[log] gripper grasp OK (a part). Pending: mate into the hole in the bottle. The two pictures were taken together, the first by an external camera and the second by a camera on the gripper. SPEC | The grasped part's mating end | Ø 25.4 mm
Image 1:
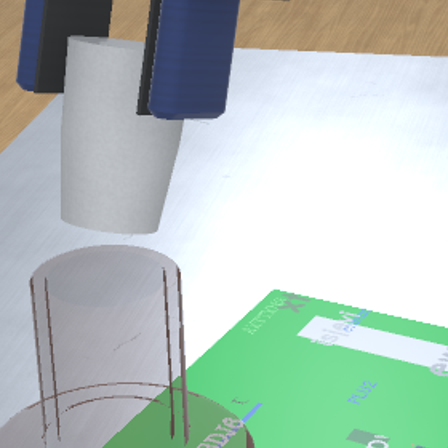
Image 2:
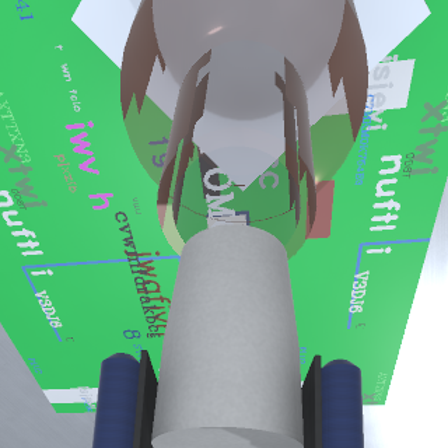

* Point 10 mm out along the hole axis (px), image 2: (234, 242)
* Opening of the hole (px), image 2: (235, 213)
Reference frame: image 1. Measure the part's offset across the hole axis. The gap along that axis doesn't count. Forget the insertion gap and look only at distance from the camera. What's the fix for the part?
Move it toward the camera.
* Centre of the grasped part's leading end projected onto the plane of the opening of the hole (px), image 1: (112, 272)
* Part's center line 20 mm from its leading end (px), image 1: (120, 131)
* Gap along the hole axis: 12 mm
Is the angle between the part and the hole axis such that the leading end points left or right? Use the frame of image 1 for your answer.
Left
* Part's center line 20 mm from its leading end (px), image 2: (230, 353)
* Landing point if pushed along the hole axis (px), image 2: (235, 225)
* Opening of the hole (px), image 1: (105, 277)
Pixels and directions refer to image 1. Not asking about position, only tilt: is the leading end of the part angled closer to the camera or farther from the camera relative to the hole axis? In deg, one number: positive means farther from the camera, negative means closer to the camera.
-14
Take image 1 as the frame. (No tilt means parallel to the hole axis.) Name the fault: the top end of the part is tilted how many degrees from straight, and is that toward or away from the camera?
14 degrees away from the camera
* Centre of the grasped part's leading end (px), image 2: (233, 260)
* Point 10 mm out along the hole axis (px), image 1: (102, 236)
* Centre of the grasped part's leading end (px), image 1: (109, 223)
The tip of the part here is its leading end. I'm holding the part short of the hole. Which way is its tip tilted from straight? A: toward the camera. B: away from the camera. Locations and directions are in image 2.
A
